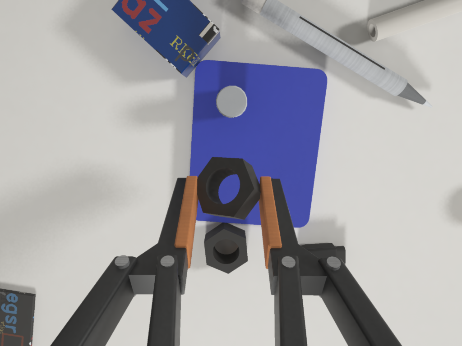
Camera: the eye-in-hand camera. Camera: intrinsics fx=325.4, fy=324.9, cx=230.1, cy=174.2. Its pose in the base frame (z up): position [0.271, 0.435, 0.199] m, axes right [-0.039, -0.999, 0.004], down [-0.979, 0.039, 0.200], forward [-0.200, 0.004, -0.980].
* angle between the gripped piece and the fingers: 54 degrees
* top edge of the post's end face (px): (231, 86)
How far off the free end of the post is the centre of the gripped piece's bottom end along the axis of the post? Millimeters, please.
Hard to tell when looking along the axis: probably 10 to 28 mm. A look from the side would help.
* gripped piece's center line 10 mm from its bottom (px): (225, 187)
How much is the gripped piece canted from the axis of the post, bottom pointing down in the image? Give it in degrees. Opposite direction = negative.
23
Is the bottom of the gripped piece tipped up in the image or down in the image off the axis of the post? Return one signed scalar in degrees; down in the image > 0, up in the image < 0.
23
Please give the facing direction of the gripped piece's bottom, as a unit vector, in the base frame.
[-0.41, -0.37, -0.83]
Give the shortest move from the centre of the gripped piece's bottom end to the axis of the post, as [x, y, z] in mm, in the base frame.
[41.8, -0.6, 0.0]
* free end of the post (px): (231, 101)
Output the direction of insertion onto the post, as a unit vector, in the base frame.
[0.00, 0.00, -1.00]
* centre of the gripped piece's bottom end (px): (234, 191)
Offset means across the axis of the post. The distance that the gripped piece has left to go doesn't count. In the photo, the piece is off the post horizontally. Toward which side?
The right side
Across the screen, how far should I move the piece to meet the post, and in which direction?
1.1 mm to the left
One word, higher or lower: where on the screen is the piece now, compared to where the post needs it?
lower
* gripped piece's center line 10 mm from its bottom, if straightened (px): (234, 196)
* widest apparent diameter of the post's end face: 30 px
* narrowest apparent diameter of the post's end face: 29 px
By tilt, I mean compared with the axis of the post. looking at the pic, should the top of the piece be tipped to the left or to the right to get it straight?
right
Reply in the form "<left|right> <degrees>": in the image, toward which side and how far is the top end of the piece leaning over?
left 23
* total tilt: 33 degrees
